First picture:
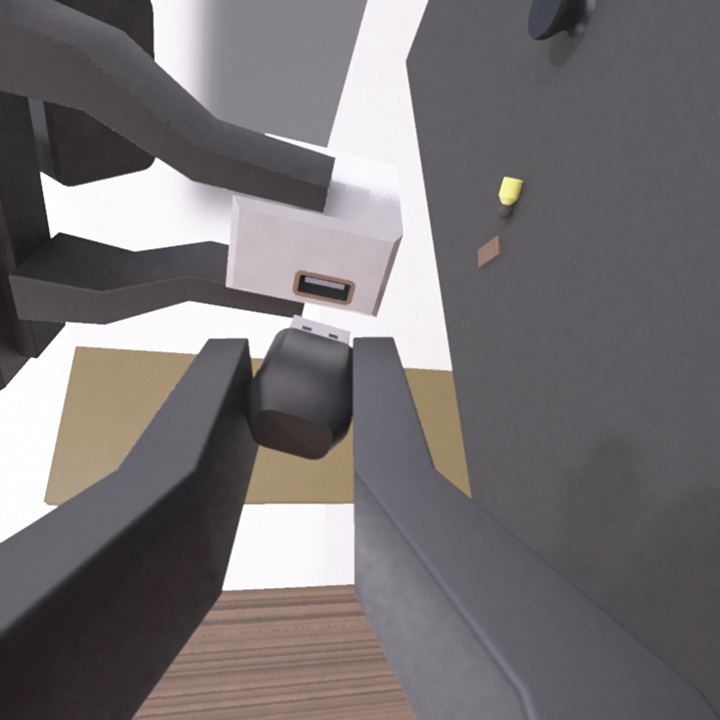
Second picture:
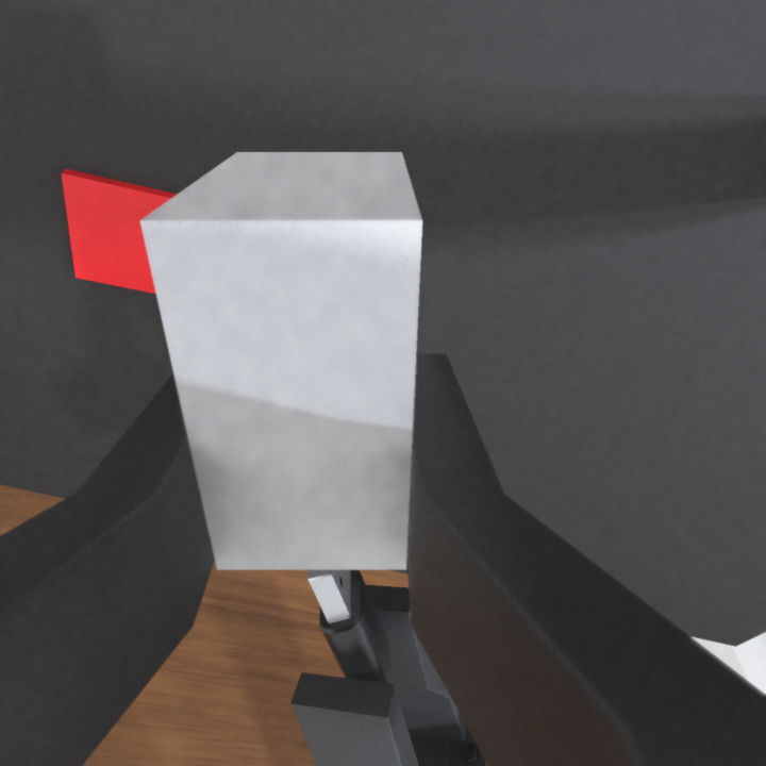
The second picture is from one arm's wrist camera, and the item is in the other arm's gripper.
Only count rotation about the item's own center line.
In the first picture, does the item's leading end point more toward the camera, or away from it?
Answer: away
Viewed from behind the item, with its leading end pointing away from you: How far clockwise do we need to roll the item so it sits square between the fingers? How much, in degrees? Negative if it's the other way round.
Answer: -17.2
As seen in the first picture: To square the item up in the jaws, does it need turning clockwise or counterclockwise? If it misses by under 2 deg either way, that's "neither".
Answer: counterclockwise
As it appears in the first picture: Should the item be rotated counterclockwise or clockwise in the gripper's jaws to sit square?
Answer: counterclockwise
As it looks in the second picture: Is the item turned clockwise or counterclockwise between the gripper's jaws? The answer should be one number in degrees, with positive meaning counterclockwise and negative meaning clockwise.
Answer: +17.2
